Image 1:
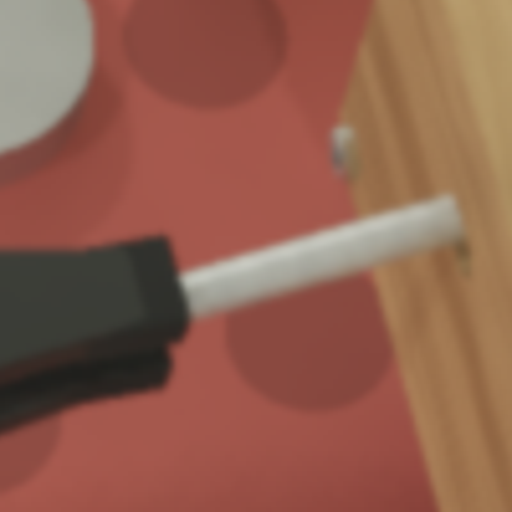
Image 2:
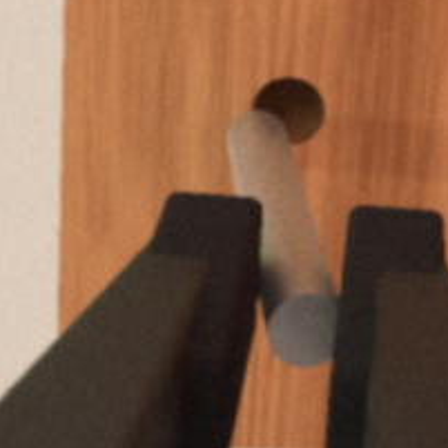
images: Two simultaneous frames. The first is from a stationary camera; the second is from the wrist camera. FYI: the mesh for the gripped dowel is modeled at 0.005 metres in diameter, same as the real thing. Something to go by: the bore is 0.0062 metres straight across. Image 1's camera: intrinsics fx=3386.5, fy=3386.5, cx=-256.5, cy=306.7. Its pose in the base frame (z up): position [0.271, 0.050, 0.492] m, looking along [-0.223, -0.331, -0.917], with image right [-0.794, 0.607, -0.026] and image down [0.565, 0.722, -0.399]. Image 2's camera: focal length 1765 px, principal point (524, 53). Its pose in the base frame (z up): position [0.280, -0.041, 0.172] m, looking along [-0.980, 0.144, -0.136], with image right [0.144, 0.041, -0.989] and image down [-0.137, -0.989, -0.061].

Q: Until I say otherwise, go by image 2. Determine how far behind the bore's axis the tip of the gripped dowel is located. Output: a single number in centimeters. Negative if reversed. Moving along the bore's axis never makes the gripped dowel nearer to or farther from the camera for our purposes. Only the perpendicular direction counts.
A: 0.24

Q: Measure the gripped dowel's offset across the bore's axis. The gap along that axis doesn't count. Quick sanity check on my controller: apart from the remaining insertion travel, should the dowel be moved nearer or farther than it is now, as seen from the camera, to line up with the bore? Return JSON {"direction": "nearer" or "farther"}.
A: {"direction": "nearer"}
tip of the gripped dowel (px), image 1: (455, 218)
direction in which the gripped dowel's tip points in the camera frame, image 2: [-0.22, -0.26, 0.94]
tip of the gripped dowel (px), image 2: (256, 138)
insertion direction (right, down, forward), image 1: [0.98, -0.17, 0.05]
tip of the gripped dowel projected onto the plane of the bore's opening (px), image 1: (459, 217)

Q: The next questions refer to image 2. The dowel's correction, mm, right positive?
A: 2.5 mm
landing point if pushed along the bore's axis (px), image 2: (256, 136)
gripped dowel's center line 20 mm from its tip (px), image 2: (278, 221)
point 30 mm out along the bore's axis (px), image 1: (178, 298)
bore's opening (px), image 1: (461, 248)

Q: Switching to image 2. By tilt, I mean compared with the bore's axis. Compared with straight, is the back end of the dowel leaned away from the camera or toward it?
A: Toward the camera
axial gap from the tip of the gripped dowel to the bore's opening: 0.05 cm
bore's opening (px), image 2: (288, 111)
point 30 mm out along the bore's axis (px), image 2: (281, 269)
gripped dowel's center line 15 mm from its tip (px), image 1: (315, 260)

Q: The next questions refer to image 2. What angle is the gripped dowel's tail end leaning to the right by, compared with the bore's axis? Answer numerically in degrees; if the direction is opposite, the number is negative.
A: 6

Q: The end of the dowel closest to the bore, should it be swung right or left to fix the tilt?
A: It should be swung right.

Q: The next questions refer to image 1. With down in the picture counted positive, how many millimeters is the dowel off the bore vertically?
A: -3.2 mm

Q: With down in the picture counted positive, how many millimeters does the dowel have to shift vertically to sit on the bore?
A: 3.2 mm
